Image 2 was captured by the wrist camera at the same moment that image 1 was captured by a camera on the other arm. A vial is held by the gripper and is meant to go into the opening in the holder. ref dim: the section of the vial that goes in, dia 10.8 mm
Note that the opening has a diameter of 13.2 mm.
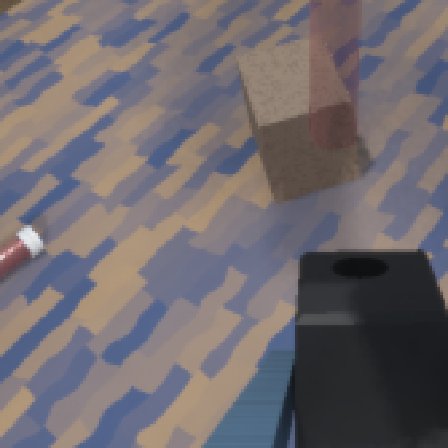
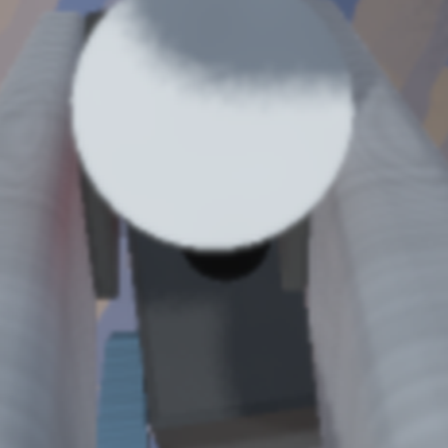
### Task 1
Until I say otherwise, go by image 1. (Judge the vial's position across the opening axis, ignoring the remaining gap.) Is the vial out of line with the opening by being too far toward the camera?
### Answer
Yes
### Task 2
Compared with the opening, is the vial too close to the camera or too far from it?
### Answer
Too close
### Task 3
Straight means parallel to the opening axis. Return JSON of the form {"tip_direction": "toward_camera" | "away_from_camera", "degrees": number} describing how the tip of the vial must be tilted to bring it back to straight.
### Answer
{"tip_direction": "toward_camera", "degrees": 16}
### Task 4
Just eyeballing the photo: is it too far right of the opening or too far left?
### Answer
It's too far left.
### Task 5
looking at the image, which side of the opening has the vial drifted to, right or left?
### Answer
left
